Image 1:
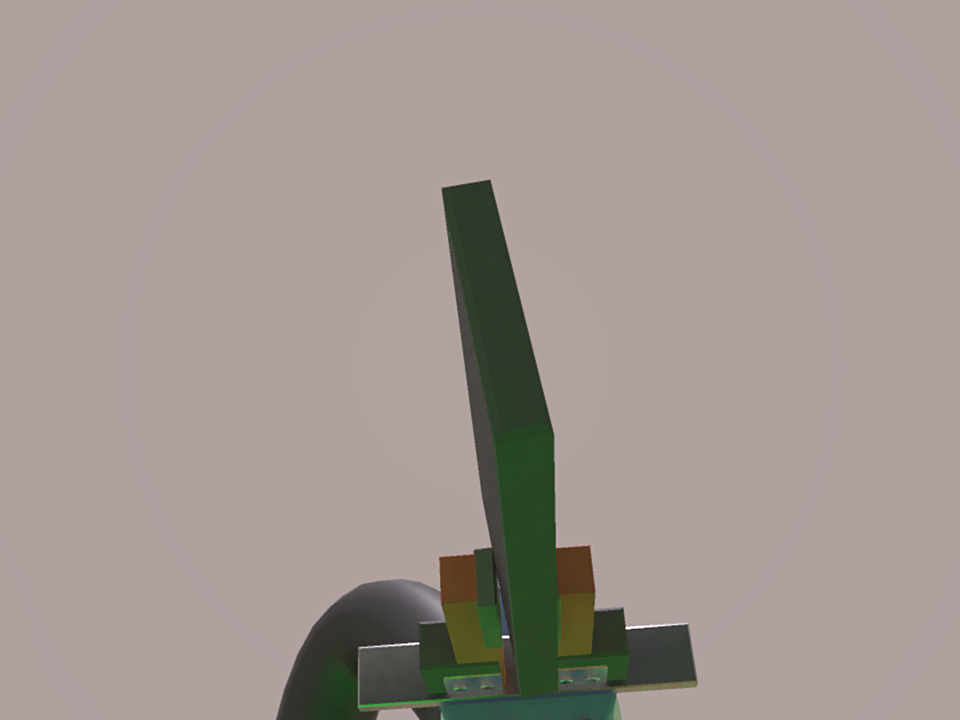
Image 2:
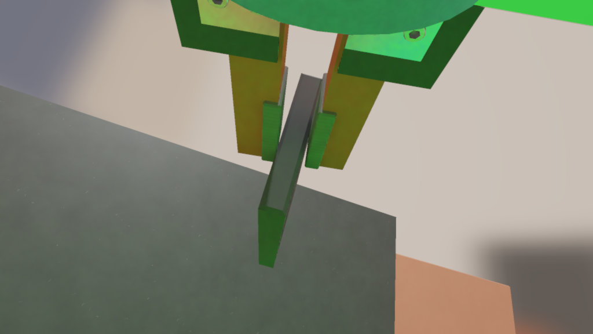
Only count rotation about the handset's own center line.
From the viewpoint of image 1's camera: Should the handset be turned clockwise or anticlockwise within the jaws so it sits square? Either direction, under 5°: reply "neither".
Clockwise

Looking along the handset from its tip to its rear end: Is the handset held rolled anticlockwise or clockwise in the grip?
Anticlockwise
